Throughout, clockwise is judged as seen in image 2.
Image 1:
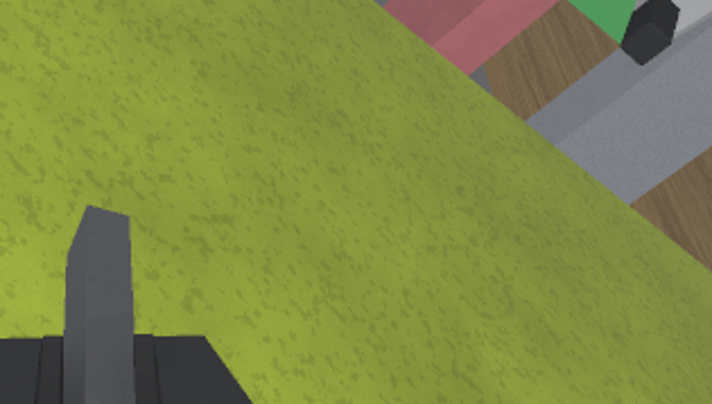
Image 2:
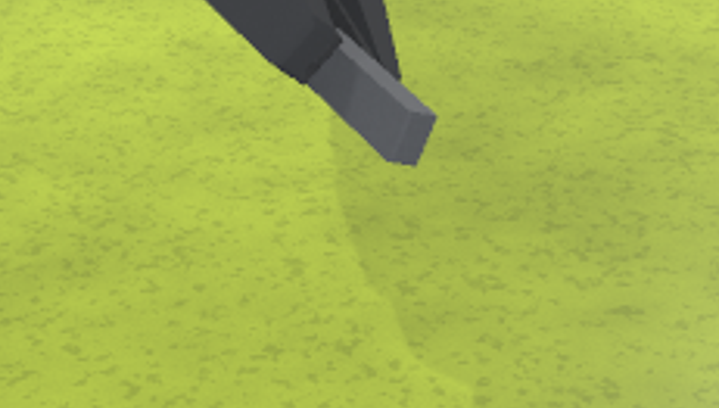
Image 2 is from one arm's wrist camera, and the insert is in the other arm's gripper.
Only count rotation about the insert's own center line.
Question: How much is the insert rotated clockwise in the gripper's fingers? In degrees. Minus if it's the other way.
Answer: -19

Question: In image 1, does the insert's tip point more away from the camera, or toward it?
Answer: Away

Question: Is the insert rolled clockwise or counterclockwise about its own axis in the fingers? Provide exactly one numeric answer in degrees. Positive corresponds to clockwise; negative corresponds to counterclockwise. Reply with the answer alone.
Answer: -19

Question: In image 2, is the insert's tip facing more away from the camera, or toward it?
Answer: Toward
